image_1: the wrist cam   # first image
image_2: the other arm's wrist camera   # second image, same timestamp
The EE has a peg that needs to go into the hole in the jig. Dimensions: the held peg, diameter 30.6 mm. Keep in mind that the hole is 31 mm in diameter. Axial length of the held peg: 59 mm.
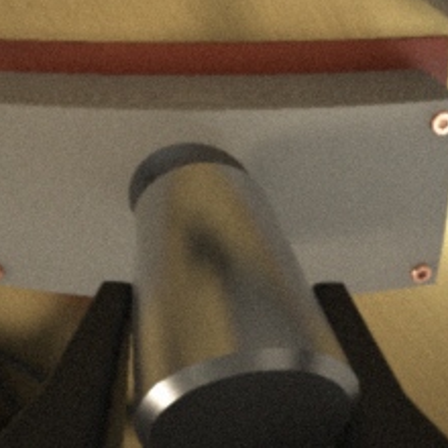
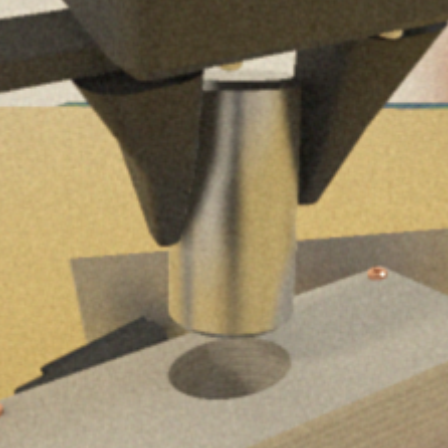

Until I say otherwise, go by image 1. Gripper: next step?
Swing the peg's back end 8 degrees to the left, pivoting on its tip. Move the peg 3 mm to the left and 2 mm further from the camera. Then slide it straight in.
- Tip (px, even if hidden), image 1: (202, 219)
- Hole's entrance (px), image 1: (191, 199)
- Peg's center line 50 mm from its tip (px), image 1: (241, 387)
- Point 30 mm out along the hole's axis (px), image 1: (183, 272)
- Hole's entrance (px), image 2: (229, 366)
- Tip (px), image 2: (231, 317)
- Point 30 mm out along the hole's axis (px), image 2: (214, 255)
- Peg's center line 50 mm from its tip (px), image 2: (233, 113)
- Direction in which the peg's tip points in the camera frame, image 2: [-0.01, 0.95, 0.31]
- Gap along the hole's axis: 12 mm
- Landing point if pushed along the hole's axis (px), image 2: (236, 360)
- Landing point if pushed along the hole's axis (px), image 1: (204, 194)

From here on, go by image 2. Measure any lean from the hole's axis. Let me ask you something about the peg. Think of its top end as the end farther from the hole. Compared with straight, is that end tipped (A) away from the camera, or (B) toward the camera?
A

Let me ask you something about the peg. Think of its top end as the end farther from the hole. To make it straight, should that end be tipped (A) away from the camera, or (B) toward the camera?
B
